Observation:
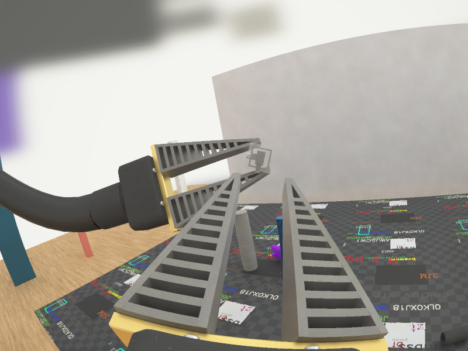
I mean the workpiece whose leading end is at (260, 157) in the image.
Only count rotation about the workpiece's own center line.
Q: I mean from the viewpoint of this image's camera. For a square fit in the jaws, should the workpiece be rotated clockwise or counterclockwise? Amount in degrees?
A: counterclockwise, 30°
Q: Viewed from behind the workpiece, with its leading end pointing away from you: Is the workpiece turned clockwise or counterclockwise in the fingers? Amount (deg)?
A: counterclockwise, 30°
